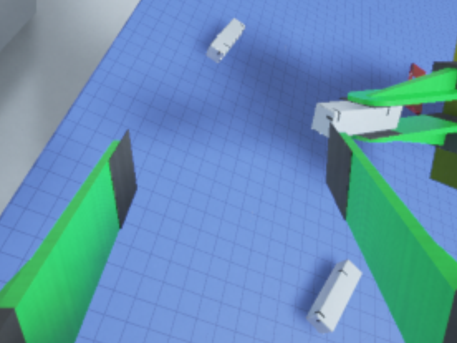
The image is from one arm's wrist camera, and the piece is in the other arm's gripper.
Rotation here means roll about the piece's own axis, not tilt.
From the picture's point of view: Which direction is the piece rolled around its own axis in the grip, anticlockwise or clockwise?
clockwise

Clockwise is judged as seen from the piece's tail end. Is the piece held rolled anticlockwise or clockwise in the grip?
anticlockwise
